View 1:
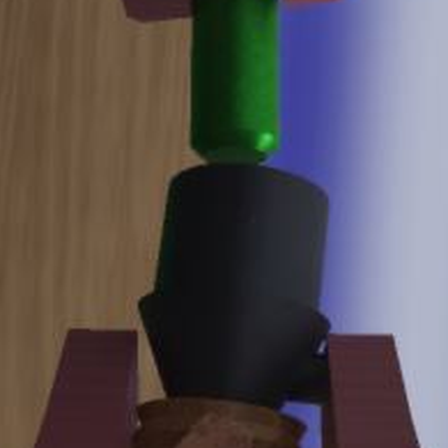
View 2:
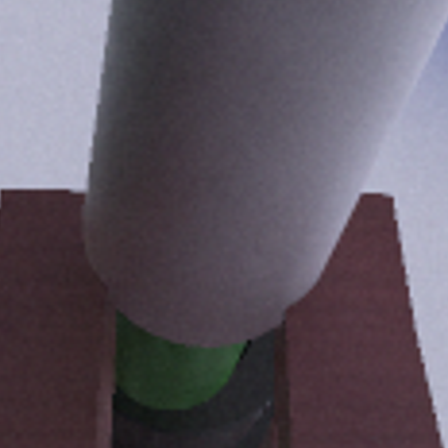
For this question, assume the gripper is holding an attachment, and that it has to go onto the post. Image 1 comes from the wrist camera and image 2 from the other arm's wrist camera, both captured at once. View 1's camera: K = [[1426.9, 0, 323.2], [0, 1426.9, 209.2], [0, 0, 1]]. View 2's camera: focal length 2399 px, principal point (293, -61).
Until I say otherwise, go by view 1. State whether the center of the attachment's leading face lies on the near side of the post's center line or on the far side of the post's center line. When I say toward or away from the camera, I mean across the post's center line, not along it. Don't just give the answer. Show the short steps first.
View 1: leading end at (249, 194), post at (234, 157)
View 2: leading end at (184, 315), post at (169, 346)
Let g be the gap along the axis, d the offset away from view 1's camera, and s the offset to the right in view 1
s ≈ 1.6 mm
In view 1 it looks 3.9 mm out along the axis: 0.94 g + 0.35 d = 3.9
In view 2 it looks -2.4 mm out along the axis: 0.24 g - 0.9 d - 0.37 s = -2.4
Solving: g = 3.1 mm, d = 2.8 mm
=> Far side
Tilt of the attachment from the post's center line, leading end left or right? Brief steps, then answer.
Leading end at (249, 194)
20 mm back along its center line: (227, 374)
If it were straight, that would be at (249, 377)
The difference has a component of 22.1 px left
At about 9.75 px/mm, that's 22.1 / 9.75 = 2.3 mm
Its rear end leans asin(2.3 / 20) = 7° that way, so its leading end points right
=> Right
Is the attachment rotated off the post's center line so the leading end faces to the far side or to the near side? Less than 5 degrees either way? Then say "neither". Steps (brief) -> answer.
Leading end at (249, 194)
20 mm back along its center line: (227, 374)
If it were straight, that would be at (249, 377)
The difference has a component of 1.9 px to the near side
At about 1.96 px/mm, that's 1.9 / 1.96 = 1.0 mm
Its rear end leans asin(1.0 / 20) = 3° that way, so its leading end points to the far side
=> neither
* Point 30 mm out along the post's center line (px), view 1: (233, 440)
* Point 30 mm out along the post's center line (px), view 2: (143, 431)
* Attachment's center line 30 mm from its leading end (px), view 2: (118, 423)
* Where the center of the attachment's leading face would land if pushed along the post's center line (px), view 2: (188, 304)
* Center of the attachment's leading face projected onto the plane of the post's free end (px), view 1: (249, 166)
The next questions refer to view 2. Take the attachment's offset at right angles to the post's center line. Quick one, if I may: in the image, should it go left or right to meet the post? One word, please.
left
